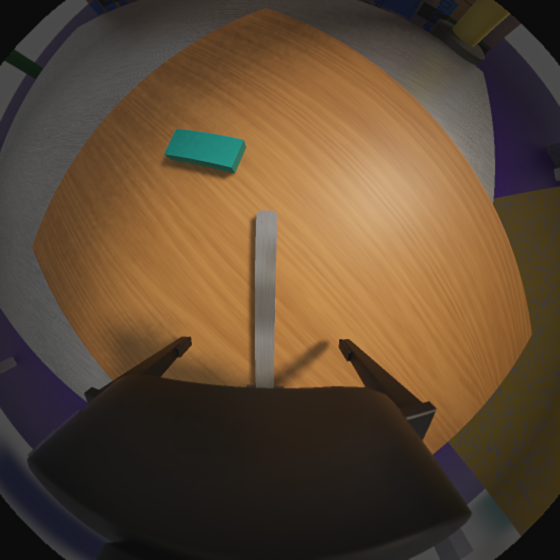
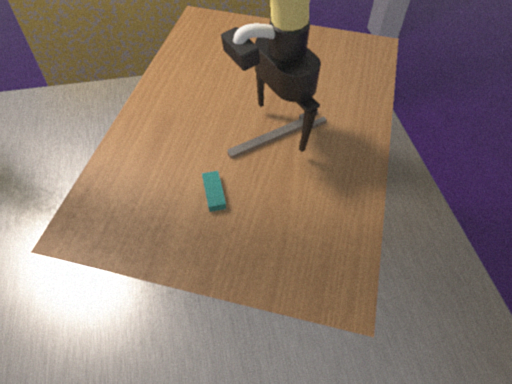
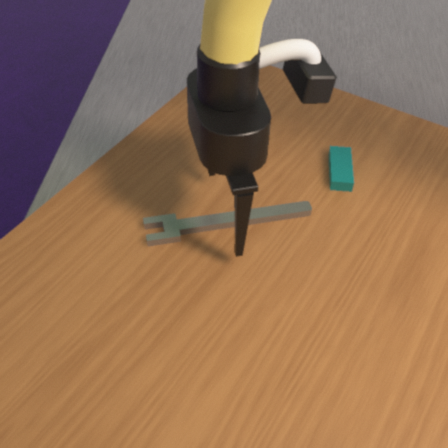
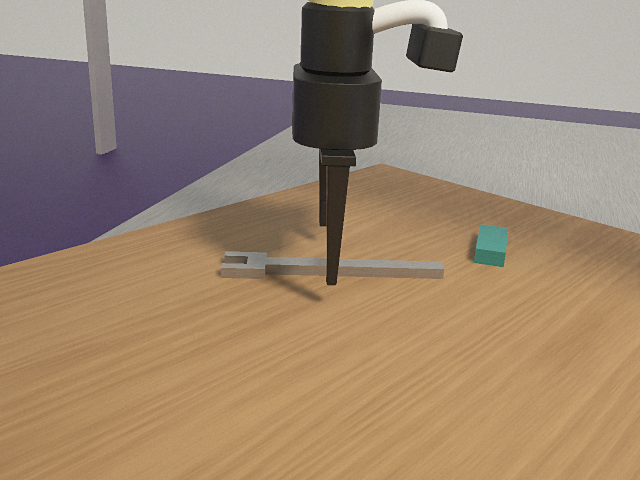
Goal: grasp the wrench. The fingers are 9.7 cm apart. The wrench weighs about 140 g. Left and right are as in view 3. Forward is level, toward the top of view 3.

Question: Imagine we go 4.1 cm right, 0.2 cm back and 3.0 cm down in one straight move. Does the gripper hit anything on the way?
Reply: Yes.
